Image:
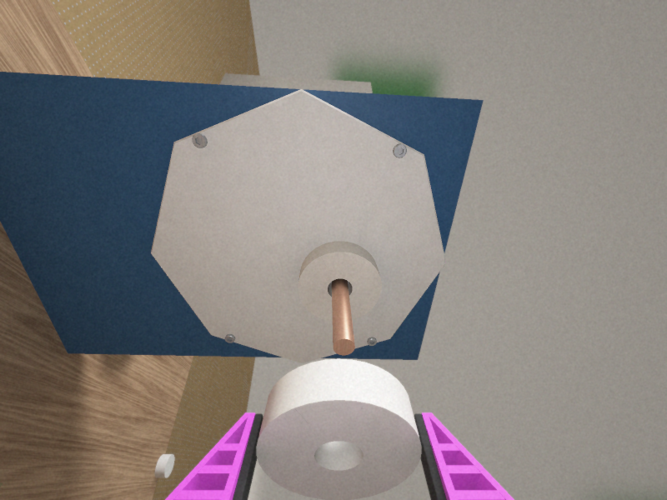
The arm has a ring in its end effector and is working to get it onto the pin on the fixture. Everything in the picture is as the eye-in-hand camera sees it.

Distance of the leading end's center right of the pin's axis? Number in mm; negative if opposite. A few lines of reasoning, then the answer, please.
Leading end at (338, 411), pin at (344, 347)
Gap along the axis ≈ 31.1 mm
Pushed straight on, it lands at (335, 343)
Its miss has a component of 8.0 px left
Scale that way ≈ 2.31 px/mm
Offset = 8.0 / 2.31 = 3.5 mm
Answer: -3.5
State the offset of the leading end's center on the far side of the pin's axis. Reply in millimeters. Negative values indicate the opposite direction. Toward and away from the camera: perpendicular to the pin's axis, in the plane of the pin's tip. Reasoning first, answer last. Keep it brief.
Leading end at (338, 411), pin at (344, 347)
Gap along the axis ≈ 31.1 mm
Pushed straight on, it lands at (335, 343)
Its miss has a component of 4.0 px towards the camera
Scale that way ≈ 1.72 px/mm
Offset = 4.0 / 1.72 = 2.3 mm
Answer: -2.3
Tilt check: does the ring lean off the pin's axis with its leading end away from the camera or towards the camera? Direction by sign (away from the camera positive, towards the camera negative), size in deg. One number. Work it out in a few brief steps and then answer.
Leading end at (338, 411)
10 mm back along its center line: (338, 441)
If it were straight, that would be at (339, 442)
The difference has a component of 0.7 px towards the camera
At about 1.93 px/mm, that's 0.7 / 1.93 = 0.4 mm
Its tail end leans asin(0.4 / 10) = 2° that way, so its leading end points away from the camera
Answer: 2
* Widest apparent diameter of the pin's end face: 22 px
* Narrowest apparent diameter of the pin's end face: 16 px
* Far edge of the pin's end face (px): (344, 355)
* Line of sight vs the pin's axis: 45 degrees
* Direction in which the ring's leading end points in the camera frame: [0.00, -0.43, 0.90]
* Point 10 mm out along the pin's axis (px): (345, 365)
